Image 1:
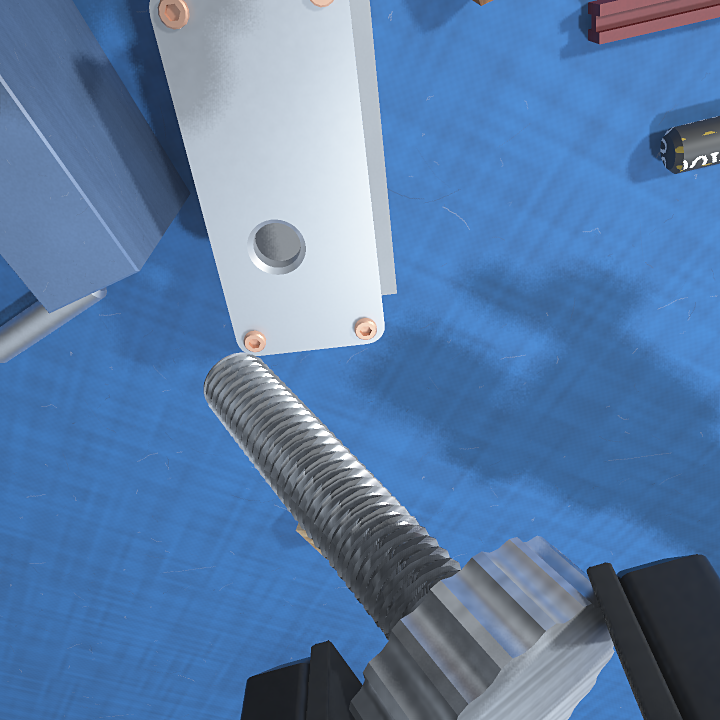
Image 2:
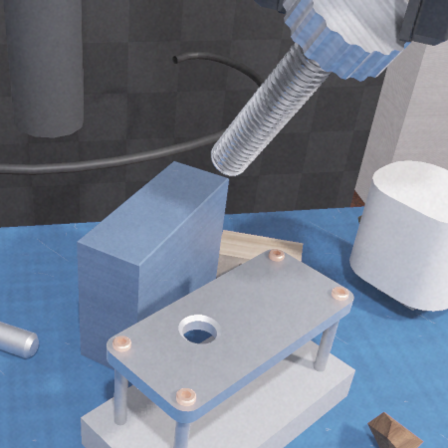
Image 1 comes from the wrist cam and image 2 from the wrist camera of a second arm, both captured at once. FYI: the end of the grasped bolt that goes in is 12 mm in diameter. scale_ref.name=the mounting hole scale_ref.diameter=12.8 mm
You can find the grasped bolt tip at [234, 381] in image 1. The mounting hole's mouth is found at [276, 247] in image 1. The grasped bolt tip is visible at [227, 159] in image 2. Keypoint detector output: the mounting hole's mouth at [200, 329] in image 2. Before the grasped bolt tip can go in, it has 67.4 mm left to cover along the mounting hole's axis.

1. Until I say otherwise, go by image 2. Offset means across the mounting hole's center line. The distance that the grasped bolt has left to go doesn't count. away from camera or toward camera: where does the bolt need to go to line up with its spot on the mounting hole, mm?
toward camera, 3.0 mm
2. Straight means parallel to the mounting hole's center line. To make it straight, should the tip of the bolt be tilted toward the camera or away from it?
The tip should be tilted 25.6° toward the camera.
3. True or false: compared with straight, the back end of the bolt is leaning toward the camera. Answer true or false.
true
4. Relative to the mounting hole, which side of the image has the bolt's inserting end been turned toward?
Left
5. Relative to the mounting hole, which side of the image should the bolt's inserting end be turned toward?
Right
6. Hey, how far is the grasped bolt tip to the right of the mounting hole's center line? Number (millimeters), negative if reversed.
2.3
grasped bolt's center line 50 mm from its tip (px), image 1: [415, 591]
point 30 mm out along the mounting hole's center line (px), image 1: [264, 300]
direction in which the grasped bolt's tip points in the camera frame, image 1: [-0.54, -0.46, 0.70]
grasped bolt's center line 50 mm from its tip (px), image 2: [319, 50]
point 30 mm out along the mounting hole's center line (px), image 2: [207, 263]
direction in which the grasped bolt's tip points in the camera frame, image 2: [-0.34, 0.35, 0.87]
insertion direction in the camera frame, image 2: [-0.04, 0.77, 0.64]
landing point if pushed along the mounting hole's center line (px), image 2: [206, 324]
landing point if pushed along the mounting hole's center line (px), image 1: [272, 234]
